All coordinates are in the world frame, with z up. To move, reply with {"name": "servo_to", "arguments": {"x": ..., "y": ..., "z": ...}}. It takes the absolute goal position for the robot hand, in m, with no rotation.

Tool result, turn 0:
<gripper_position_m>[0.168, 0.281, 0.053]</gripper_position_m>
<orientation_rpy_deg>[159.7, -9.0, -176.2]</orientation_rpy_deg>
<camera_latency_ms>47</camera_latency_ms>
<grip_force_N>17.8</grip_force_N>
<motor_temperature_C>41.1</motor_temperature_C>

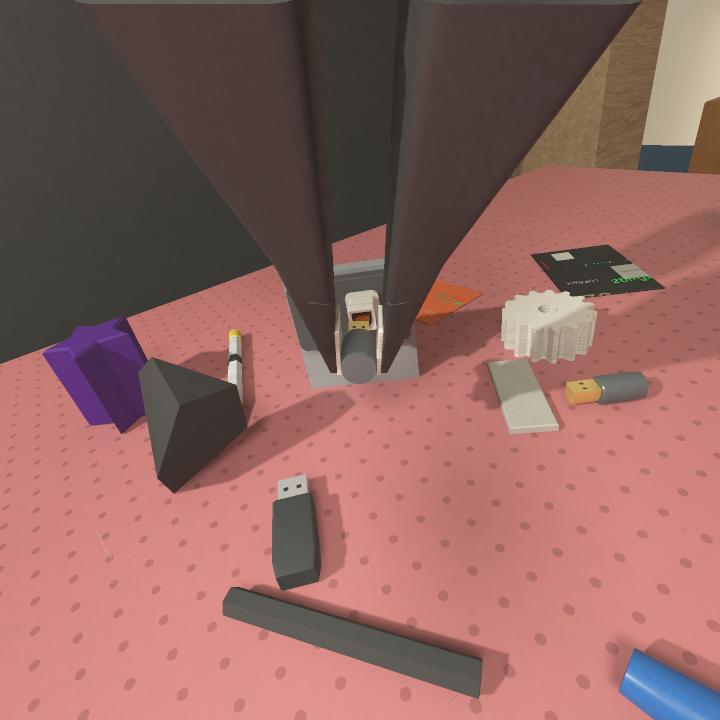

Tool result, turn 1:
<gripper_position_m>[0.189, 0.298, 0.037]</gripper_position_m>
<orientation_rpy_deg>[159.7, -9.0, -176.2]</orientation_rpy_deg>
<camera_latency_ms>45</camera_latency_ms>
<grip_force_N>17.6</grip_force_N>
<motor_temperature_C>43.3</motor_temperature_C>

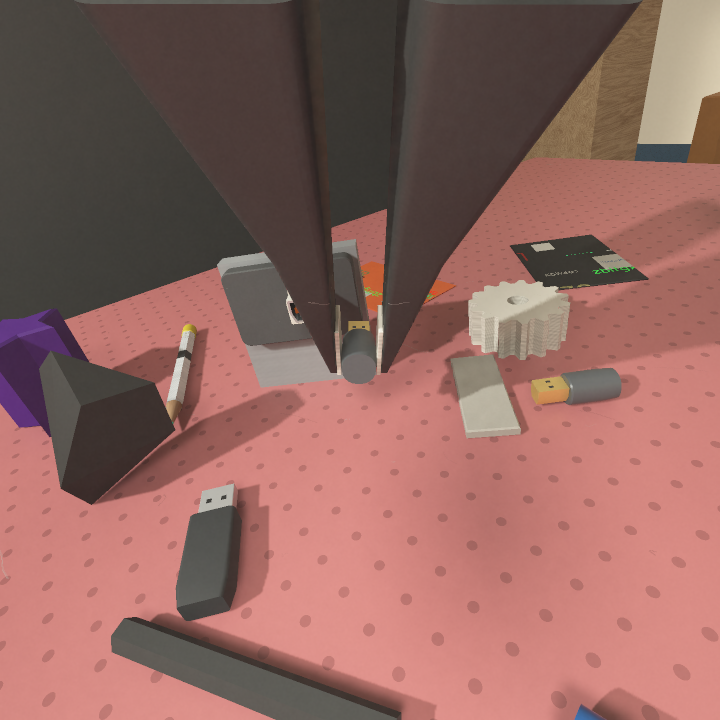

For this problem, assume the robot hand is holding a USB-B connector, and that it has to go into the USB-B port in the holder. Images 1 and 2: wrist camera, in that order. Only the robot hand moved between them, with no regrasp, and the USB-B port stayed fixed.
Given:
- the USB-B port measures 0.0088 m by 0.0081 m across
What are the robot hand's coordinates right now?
[0.189, 0.298, 0.037]
